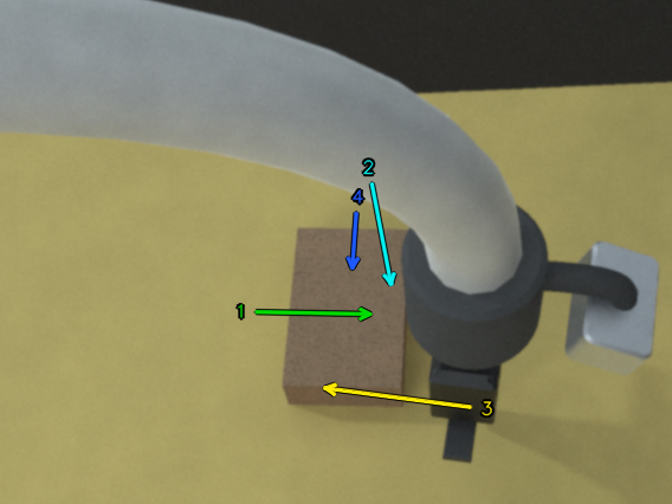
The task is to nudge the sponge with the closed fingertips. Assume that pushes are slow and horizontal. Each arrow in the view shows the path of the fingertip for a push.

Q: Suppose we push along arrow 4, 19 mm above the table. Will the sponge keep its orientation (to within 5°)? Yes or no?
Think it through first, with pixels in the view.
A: The push goes from (356, 213) to (352, 267).
In the view, it goes mostly down.
The center of mass is at (349, 315).
The push's line passes through the center of mass.
Pushing down, through the center of mass, slides it with almost no turn.
Answer: Yes
